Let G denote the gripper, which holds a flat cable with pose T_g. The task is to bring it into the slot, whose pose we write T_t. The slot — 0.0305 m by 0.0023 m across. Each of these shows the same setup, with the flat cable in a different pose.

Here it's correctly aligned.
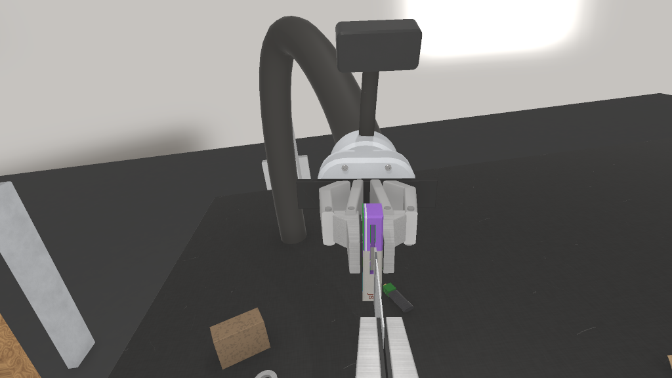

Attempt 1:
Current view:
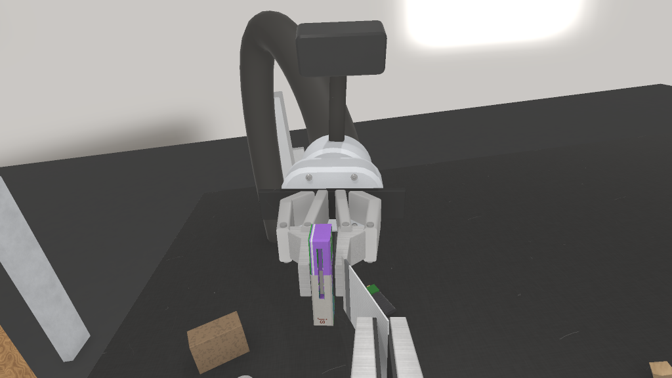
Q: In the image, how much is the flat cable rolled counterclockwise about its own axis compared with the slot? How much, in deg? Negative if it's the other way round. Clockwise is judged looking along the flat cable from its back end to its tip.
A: 0
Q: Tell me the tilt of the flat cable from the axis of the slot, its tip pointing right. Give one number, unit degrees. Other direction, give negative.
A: -19
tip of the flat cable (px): (343, 282)
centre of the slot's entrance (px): (320, 275)
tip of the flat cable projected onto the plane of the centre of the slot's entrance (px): (344, 272)
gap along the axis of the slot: 8.0 mm

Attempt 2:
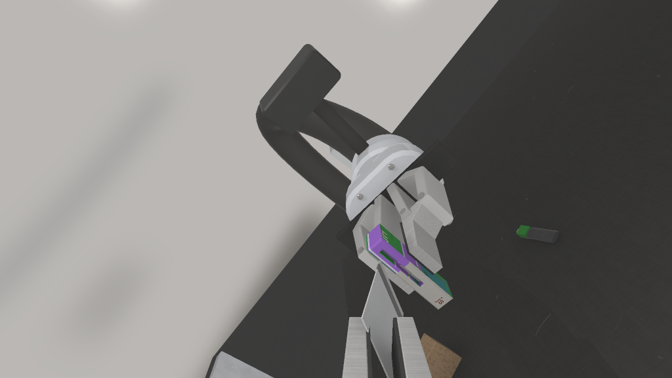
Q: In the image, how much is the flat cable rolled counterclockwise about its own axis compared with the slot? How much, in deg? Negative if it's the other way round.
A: -22
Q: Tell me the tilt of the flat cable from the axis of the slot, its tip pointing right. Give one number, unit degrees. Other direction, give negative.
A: +9
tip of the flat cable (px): (391, 287)
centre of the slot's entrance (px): (402, 268)
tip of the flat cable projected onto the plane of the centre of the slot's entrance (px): (388, 270)
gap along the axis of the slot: 13.7 mm

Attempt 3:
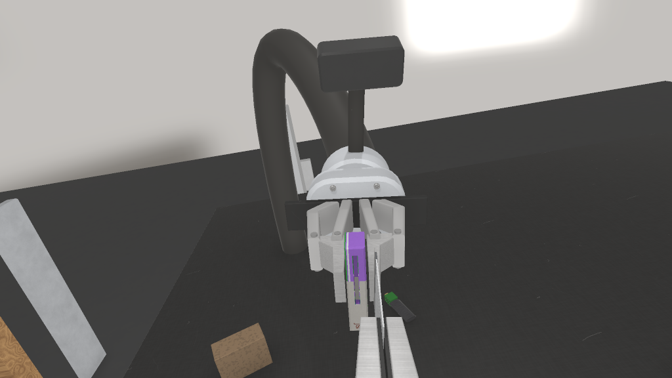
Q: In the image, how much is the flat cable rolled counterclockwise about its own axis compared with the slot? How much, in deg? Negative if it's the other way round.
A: -2
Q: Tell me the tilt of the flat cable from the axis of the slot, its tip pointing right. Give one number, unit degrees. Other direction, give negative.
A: 0
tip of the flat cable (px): (374, 273)
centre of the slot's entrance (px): (356, 281)
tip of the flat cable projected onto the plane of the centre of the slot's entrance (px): (373, 260)
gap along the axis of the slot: 11.2 mm

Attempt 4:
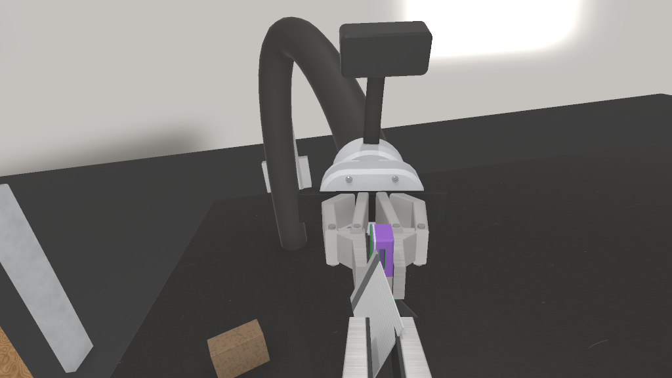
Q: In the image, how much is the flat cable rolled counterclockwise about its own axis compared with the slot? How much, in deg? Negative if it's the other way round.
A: -24
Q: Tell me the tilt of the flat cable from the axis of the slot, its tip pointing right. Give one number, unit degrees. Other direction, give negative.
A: -7
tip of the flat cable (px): (363, 274)
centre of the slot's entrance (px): (381, 276)
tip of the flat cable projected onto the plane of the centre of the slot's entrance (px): (363, 273)
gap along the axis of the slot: 1.0 mm

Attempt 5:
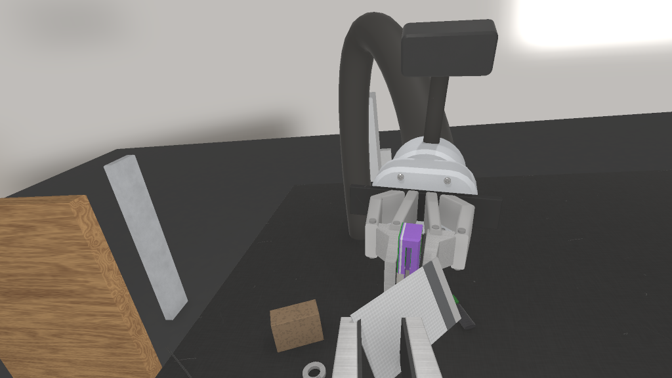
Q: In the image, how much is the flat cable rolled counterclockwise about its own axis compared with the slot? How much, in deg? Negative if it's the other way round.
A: +30
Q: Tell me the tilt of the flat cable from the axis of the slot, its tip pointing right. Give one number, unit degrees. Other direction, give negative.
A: +34
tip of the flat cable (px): (448, 287)
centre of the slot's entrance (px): (407, 274)
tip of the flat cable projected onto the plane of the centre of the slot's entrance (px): (448, 268)
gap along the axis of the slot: 14.9 mm

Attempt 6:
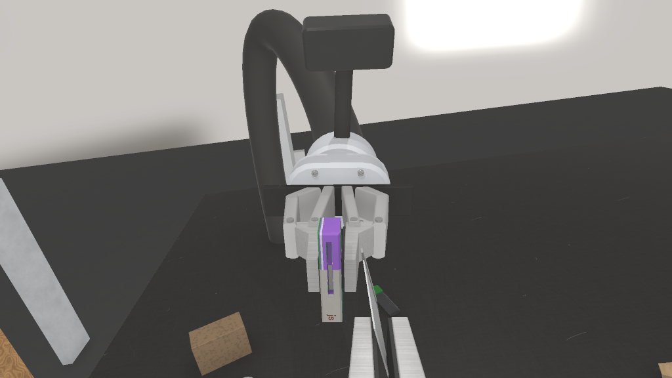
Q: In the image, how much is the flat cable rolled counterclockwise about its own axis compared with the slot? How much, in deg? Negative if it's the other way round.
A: +13
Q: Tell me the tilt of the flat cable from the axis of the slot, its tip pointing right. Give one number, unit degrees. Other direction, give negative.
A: -4
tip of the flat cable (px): (368, 273)
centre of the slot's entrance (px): (329, 269)
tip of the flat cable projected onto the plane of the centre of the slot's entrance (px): (368, 269)
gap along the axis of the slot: 2.8 mm

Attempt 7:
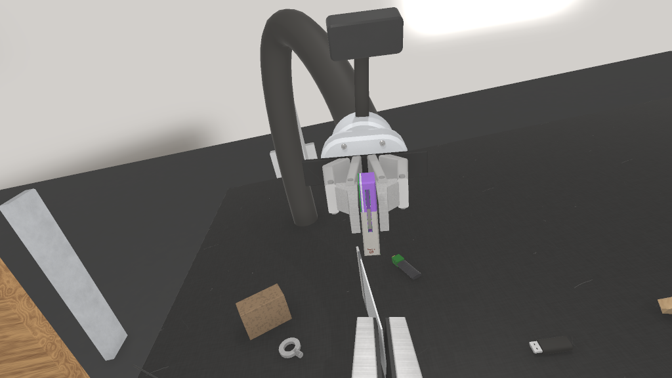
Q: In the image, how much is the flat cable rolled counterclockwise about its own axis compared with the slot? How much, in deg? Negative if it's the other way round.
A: +2
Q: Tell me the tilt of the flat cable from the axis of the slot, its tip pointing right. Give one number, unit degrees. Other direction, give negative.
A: -9
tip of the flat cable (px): (360, 271)
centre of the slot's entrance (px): (368, 211)
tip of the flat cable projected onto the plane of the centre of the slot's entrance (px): (358, 210)
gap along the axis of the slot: 62.3 mm
